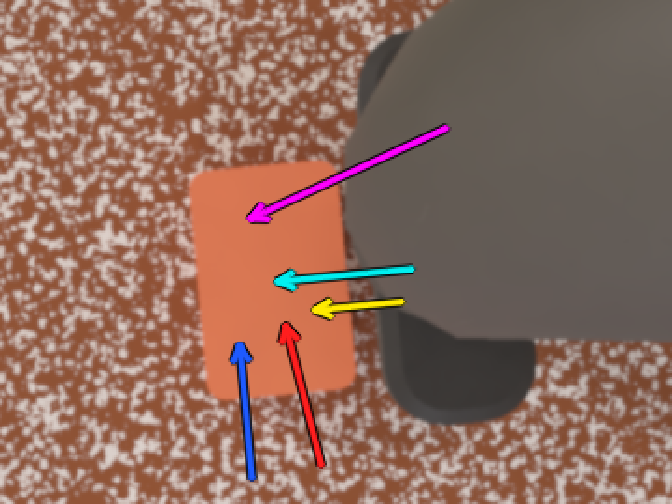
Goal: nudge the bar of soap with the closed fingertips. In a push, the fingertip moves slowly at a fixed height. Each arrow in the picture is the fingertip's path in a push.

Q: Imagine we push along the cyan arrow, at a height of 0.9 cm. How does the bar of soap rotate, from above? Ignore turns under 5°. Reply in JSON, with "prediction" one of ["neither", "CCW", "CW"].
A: {"prediction": "neither"}
